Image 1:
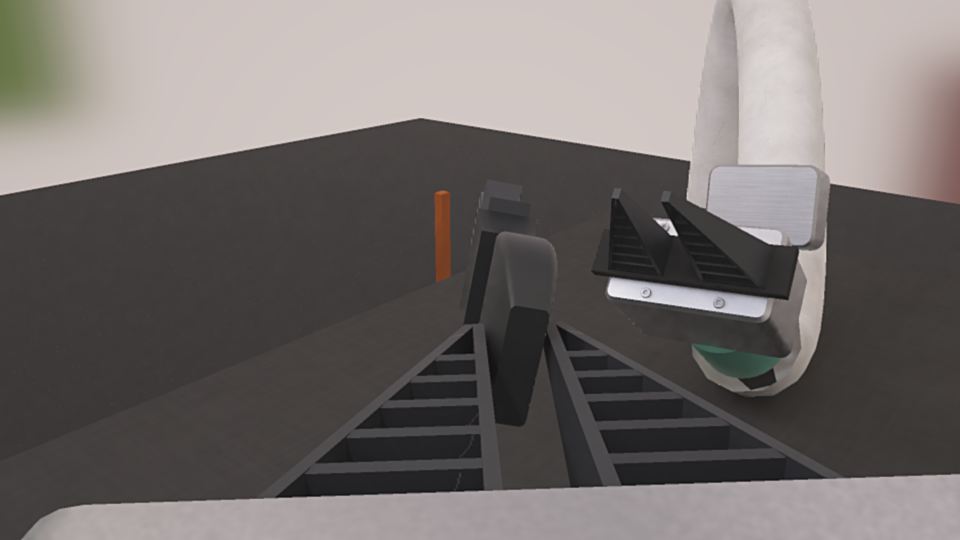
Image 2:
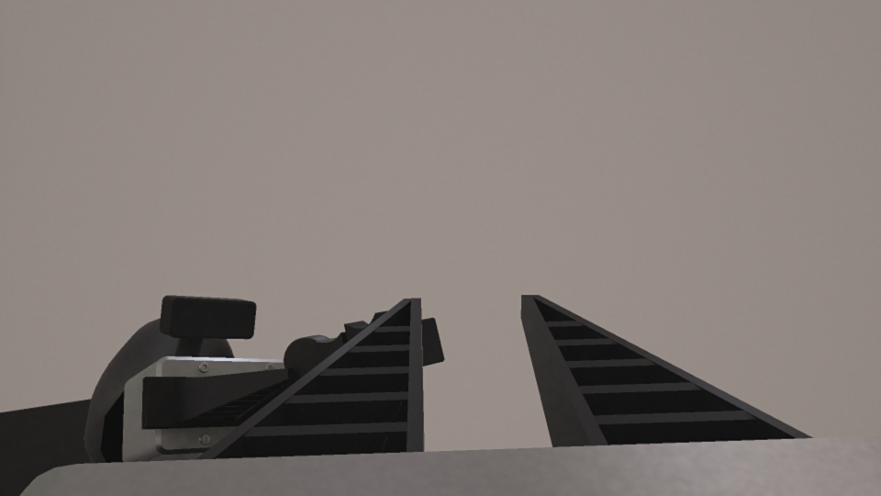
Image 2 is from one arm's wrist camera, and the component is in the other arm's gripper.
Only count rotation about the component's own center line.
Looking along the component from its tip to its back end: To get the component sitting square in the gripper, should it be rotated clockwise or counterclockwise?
clockwise
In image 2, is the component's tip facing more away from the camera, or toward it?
toward
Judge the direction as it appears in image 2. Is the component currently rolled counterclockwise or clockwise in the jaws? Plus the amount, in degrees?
counterclockwise, 11.9 degrees
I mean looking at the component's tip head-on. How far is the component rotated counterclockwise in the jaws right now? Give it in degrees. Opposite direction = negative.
11.9
